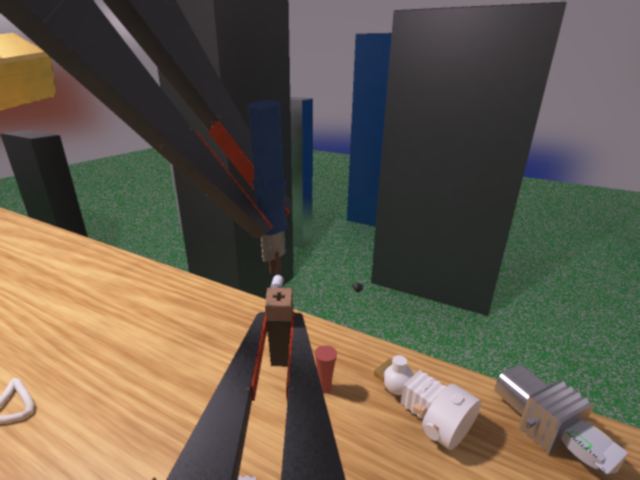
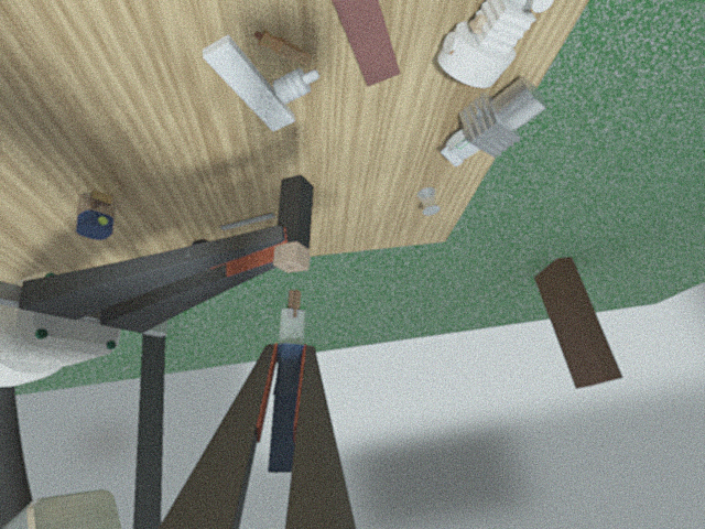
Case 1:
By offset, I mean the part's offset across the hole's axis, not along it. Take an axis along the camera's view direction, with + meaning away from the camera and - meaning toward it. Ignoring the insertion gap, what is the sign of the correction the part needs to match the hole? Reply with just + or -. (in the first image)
-
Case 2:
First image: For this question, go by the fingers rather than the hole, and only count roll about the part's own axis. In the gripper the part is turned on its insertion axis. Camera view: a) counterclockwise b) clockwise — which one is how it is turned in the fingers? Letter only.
b
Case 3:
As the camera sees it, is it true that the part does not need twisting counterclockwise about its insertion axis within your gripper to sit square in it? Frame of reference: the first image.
No
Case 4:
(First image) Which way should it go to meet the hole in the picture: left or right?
Right
